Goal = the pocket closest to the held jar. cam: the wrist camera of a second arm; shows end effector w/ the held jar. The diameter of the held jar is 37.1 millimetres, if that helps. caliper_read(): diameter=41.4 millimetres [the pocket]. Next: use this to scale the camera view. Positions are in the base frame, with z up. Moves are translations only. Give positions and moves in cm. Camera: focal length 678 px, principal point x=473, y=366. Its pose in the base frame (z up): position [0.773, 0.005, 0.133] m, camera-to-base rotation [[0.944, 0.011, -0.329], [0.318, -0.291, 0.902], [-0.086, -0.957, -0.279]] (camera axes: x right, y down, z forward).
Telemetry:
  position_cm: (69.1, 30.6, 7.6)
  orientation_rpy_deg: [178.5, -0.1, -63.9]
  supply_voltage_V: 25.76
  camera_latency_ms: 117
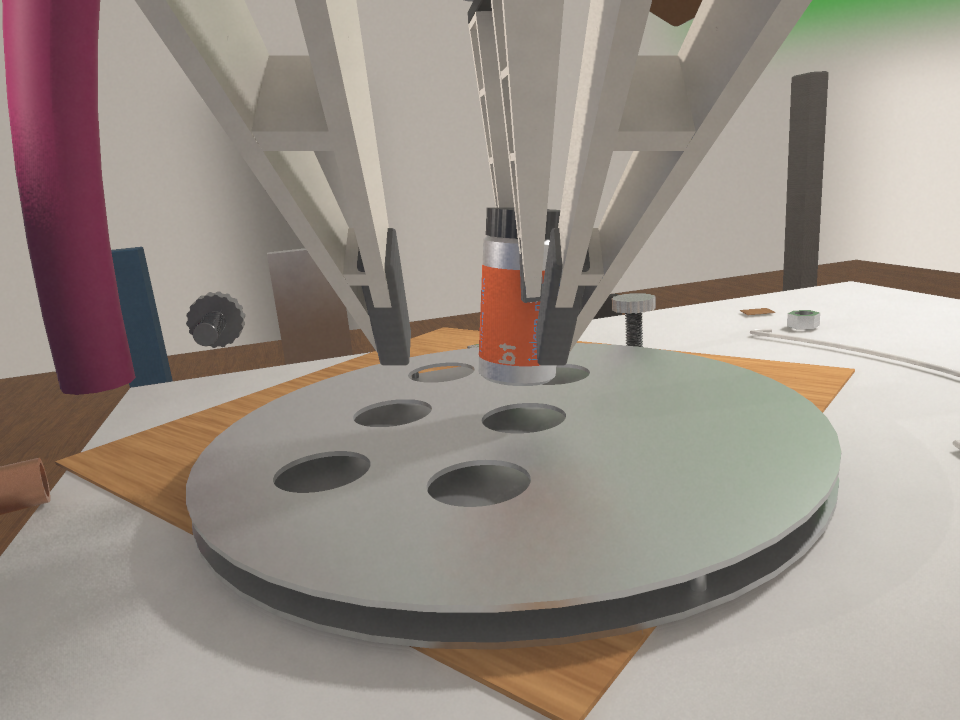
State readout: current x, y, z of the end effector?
(69.1, 30.6, 7.6)
